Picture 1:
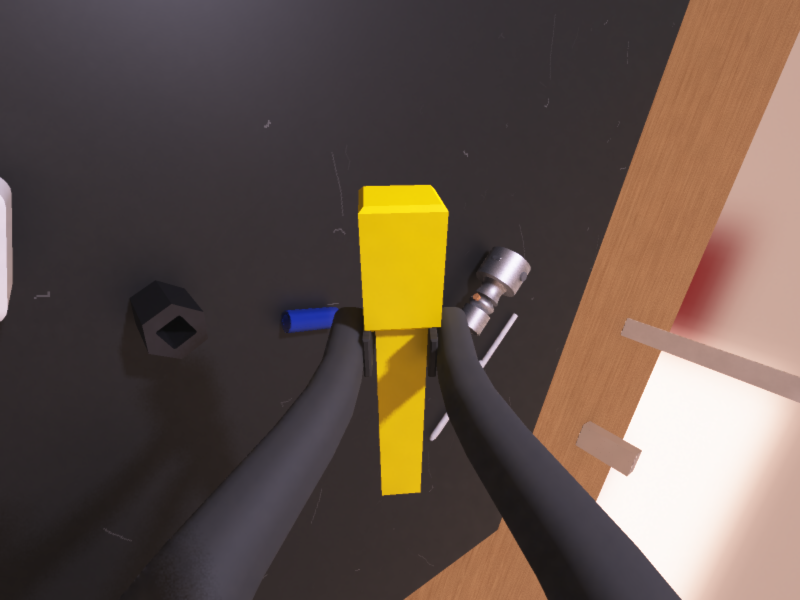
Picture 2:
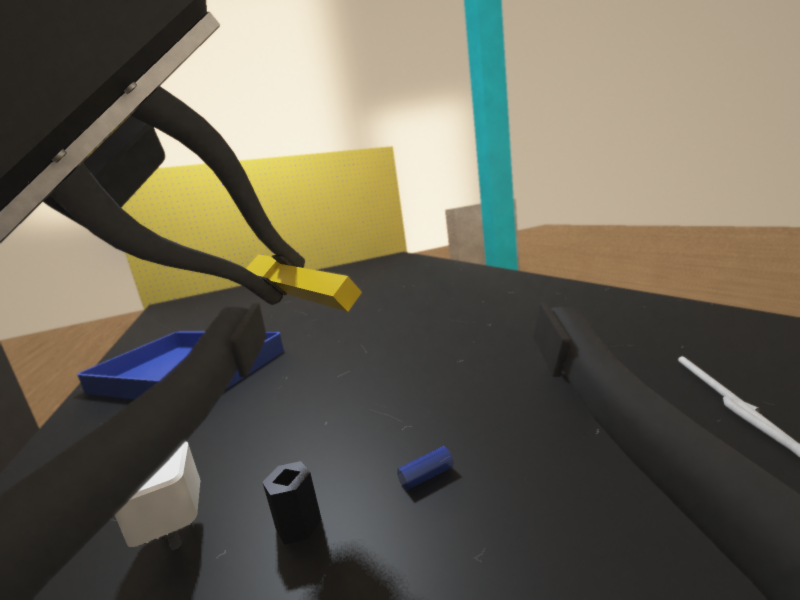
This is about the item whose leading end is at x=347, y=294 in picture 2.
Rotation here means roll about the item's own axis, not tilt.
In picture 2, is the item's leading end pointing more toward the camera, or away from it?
Toward
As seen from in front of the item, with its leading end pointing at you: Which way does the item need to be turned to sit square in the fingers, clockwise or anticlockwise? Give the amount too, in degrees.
5° anticlockwise
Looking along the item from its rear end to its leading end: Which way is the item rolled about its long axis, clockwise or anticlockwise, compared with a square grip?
Anticlockwise
